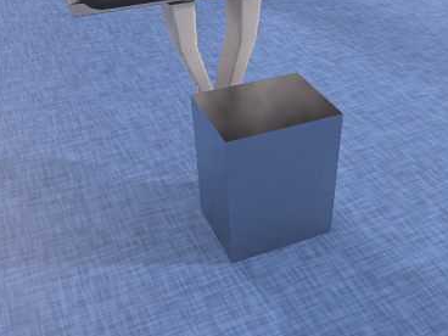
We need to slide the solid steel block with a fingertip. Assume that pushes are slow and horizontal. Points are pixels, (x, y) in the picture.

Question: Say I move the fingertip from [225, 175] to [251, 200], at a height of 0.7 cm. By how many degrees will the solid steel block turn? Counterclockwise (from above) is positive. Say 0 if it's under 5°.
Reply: 0
